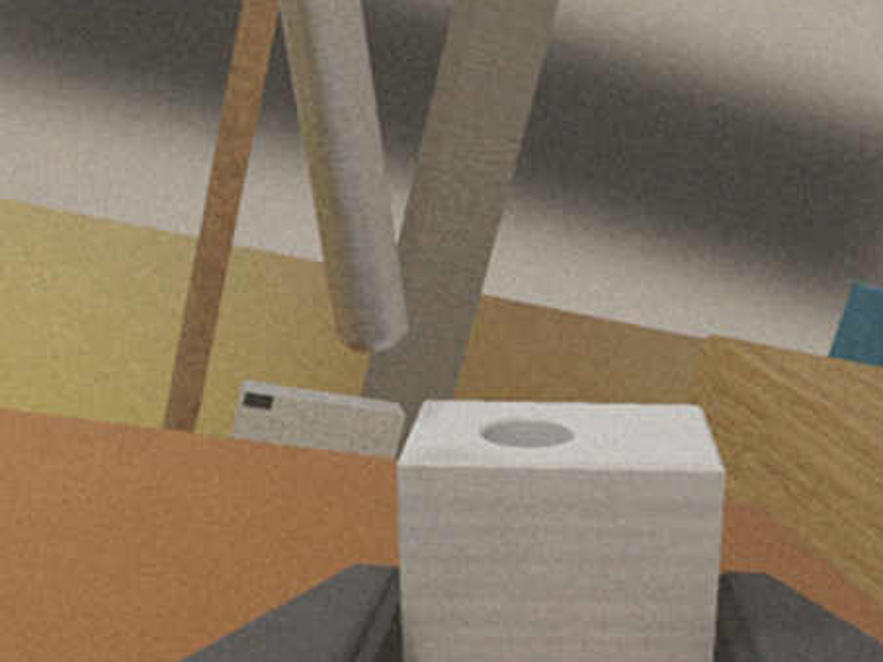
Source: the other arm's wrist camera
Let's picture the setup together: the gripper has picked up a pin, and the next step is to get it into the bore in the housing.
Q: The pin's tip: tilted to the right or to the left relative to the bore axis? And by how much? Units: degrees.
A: 7° right

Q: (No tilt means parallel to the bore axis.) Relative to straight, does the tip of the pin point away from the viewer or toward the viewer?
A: away

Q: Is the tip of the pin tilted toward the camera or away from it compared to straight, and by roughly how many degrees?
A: Away from the camera, 2°

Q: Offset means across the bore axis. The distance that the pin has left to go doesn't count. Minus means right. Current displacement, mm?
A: 13.2 mm

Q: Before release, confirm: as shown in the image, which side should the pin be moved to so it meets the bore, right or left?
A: Right

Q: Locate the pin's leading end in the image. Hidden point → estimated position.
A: [374, 344]

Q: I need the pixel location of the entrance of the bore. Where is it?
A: [528, 431]

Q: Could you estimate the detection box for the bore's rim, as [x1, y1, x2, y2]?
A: [481, 417, 575, 446]

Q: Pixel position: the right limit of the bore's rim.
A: [575, 431]

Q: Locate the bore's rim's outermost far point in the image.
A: [525, 417]

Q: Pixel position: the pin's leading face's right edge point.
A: [397, 342]

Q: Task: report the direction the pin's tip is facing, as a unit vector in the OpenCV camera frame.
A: [0.09, 0.93, 0.36]

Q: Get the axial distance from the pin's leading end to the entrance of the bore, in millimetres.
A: 7.7

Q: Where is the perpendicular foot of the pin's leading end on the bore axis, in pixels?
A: [529, 346]

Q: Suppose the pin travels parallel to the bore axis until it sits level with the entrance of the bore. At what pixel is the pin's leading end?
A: [377, 430]
